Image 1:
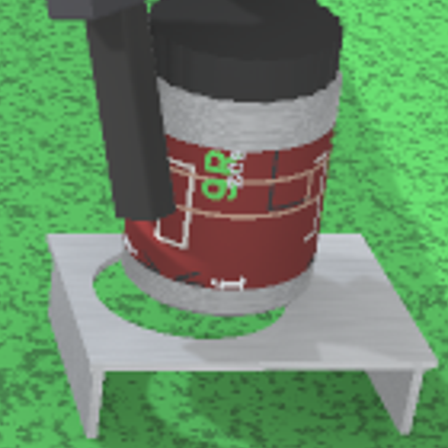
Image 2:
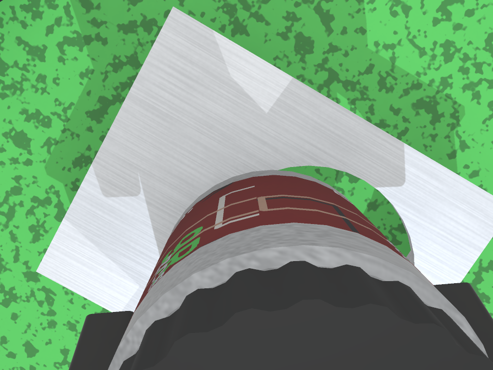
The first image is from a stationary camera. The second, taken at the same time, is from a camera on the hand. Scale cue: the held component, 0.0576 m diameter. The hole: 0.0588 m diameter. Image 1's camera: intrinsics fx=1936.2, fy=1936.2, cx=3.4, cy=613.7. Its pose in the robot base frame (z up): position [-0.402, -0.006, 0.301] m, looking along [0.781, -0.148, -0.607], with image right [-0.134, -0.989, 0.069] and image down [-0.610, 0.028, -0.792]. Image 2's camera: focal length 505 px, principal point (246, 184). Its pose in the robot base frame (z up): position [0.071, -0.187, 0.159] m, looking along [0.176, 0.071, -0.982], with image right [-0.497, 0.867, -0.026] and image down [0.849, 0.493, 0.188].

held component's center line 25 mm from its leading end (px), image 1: (224, 196)
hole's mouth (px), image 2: (306, 271)
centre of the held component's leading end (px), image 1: (215, 271)
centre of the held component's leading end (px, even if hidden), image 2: (270, 275)
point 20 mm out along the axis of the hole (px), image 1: (198, 230)

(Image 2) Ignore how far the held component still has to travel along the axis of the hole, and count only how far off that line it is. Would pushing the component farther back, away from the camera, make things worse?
No

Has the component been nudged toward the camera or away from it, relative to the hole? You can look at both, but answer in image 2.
Toward it
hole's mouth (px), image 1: (189, 290)

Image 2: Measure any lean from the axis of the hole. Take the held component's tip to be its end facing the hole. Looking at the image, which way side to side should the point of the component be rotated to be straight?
Right
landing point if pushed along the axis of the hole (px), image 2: (270, 270)
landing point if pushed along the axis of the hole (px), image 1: (214, 283)
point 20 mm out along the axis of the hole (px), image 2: (314, 302)
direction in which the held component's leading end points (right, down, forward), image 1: [-0.04, 0.78, 0.63]
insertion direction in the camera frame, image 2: [0.03, -0.19, 0.98]
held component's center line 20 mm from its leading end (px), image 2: (276, 307)
